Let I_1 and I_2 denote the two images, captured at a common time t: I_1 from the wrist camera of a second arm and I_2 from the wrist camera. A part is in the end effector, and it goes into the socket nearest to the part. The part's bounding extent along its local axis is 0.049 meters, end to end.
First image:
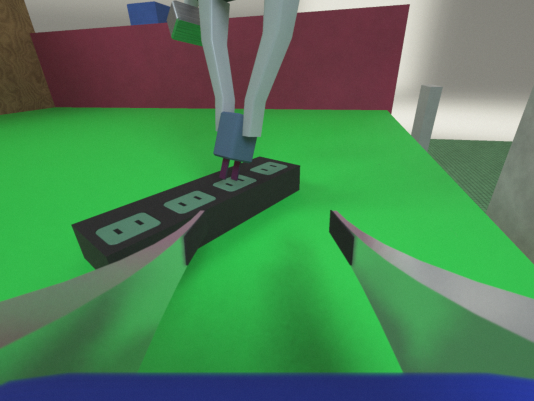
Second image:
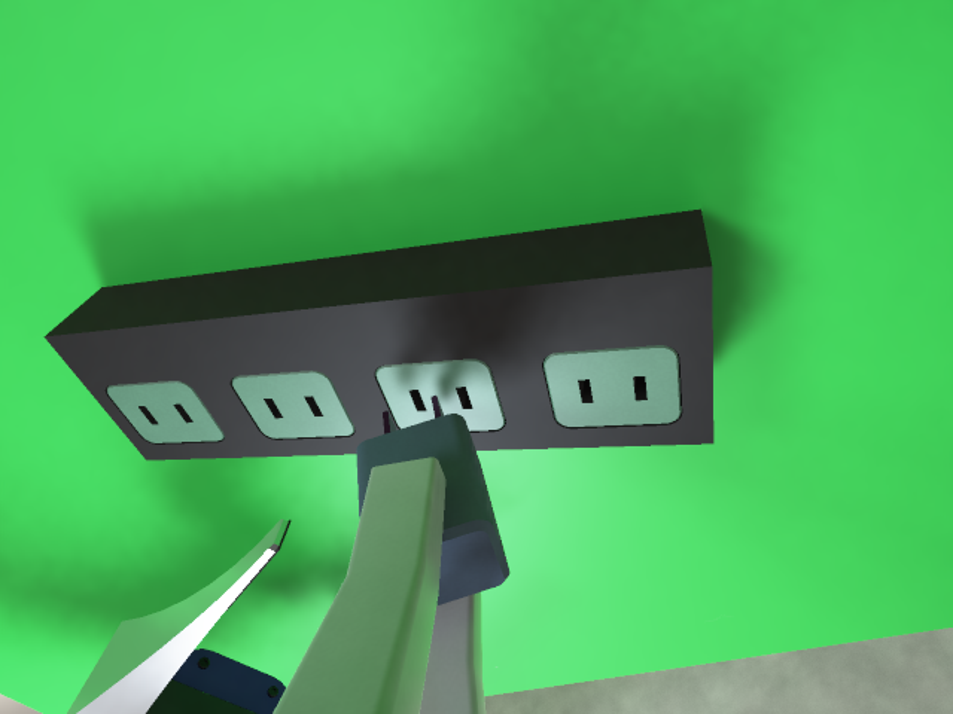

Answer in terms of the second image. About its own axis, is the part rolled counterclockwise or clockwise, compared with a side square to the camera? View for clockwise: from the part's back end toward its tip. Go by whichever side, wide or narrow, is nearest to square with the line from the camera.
Counterclockwise
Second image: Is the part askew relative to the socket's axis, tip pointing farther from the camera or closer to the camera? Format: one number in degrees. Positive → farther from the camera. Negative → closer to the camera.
+11
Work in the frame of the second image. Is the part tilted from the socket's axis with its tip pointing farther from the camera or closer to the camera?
Farther
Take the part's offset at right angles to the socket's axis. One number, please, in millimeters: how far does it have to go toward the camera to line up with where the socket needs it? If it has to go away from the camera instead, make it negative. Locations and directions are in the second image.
+3.1 mm
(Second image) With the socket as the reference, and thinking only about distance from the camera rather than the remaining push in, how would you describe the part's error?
Further from the camera than the target
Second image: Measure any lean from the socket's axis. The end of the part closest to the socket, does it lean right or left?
It leans left.
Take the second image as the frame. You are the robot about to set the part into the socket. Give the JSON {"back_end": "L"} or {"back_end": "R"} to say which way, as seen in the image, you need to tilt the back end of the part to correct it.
{"back_end": "L"}
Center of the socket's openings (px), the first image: (234, 182)
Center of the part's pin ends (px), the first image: (228, 179)
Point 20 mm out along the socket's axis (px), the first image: (232, 158)
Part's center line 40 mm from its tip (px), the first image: (238, 128)
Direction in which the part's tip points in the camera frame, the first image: [-0.22, 0.96, 0.16]
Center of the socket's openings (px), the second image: (440, 399)
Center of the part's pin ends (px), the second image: (413, 411)
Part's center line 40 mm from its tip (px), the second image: (433, 537)
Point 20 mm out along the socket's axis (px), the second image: (421, 458)
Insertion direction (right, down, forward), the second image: [0.18, -0.64, 0.75]
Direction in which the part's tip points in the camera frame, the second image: [-0.19, -0.58, 0.79]
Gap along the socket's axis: 4.3 mm
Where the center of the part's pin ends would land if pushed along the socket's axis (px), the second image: (417, 400)
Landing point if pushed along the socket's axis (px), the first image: (228, 184)
